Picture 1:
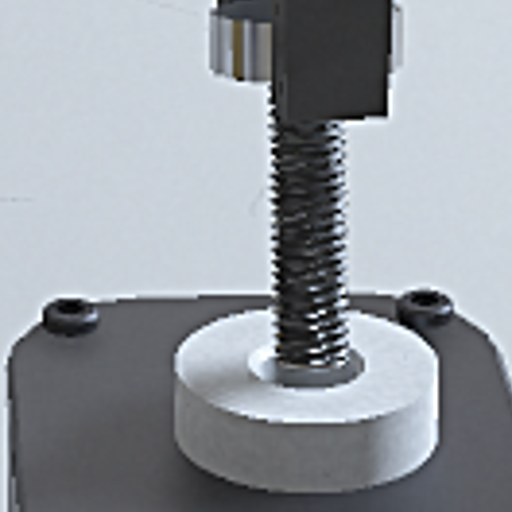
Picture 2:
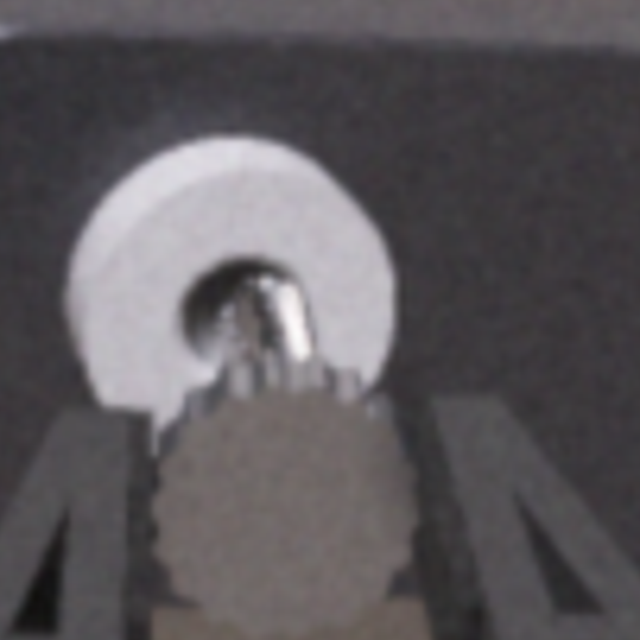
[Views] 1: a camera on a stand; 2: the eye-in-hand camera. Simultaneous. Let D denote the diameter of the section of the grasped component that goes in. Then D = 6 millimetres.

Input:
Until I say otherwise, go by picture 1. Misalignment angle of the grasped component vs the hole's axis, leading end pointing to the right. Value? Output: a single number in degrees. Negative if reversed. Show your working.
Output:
Leading end at [311, 362]
10 mm back along its center line: [309, 234]
If it were straight, that would be at [314, 243]
The difference has a component of 5.3 px to the left
At about 13.25 px/mm, that's 5.3 / 13.25 = 0.4 mm
Its tail end leans asin(0.4 / 10) = 2° that way, so its leading end points to the right
So: 2
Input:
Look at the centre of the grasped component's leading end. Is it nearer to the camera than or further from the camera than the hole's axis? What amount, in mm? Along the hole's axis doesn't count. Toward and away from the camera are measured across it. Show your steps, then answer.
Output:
Picture 1: leading end at [311, 362], hole at [307, 363]
Picture 2: leading end at [265, 321], hole at [242, 320]
Let g be the gap along the axis, d the offset away from picture 1's camera, and s the offset to the right in picture 1
s ≈ 0.3 mm
In picture 1 it looks 0.1 mm out along the axis: 0.9 g + 0.44 d = 0.1
In picture 2 it looks 0.9 mm out along the axis: 0.43 g - 0.64 d - 0.64 s = 0.9
Solving: g = 0.7 mm, d = -1.2 mm
So: nearer, 1.2 mm
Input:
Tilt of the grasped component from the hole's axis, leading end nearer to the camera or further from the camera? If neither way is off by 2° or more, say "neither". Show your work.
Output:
If it were straight, the grasped component would be seen about 64° from end-on
It's seen about 76° from end-on
Its tail end leans 76 - 64 = 12° further from the camera, so its leading end points nearer to the camera
So: nearer
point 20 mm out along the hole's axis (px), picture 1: [312, 123]
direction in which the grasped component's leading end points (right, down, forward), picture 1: [0.04, 0.98, 0.22]
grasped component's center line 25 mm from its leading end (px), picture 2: [284, 492]
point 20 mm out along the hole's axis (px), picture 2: [331, 448]
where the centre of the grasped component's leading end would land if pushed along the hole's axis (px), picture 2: [262, 317]
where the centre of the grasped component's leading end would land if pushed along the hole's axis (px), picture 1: [311, 371]
